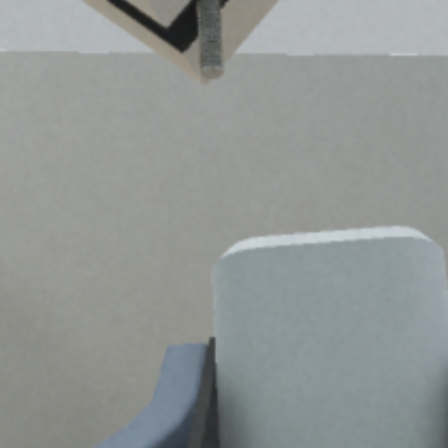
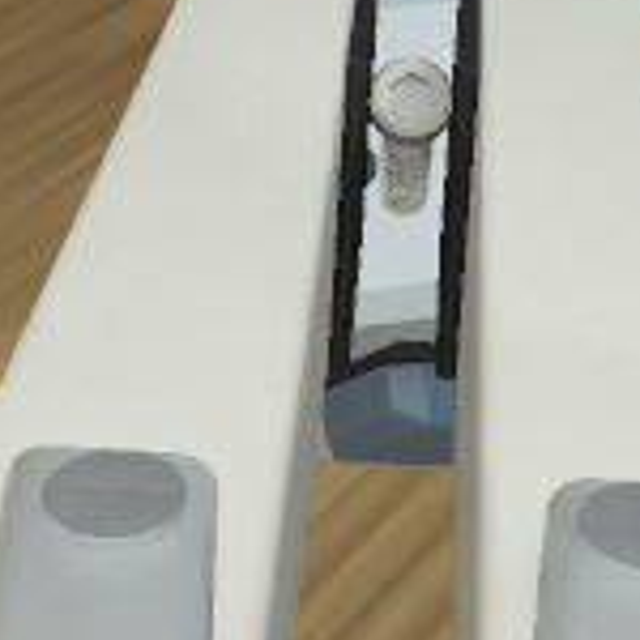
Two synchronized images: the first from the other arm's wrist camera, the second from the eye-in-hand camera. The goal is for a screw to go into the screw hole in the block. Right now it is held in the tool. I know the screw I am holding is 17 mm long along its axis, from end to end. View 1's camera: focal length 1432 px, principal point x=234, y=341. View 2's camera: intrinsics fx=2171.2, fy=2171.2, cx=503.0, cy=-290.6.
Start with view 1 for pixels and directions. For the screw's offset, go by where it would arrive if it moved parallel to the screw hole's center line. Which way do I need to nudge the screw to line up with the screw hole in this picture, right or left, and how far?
Right, 11.3 mm

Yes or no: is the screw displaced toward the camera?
Yes
